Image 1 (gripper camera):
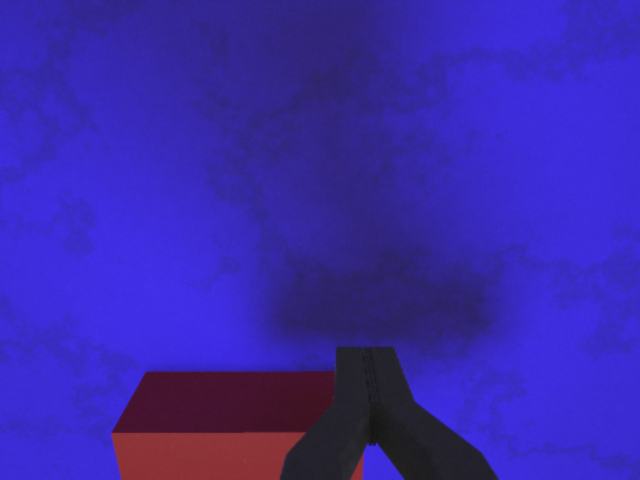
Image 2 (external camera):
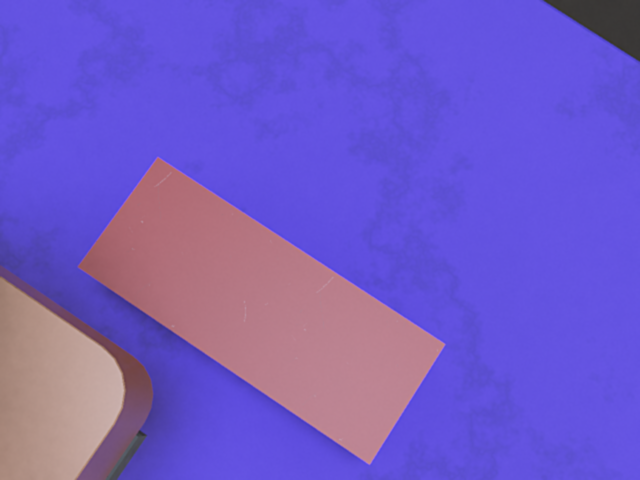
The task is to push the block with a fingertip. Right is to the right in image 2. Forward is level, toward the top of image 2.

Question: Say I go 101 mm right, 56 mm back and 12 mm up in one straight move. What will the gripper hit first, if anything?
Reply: Nothing
